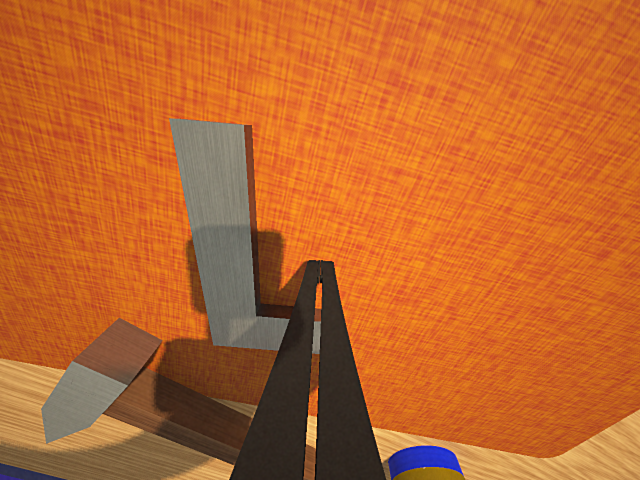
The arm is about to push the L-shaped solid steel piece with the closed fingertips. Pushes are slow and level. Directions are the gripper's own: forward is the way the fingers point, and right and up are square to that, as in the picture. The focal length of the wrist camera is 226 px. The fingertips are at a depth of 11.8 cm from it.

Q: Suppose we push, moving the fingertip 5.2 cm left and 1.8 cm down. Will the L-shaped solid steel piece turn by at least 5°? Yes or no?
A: No

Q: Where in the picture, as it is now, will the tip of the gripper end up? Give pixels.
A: [227, 285]

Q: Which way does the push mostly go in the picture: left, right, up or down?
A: left
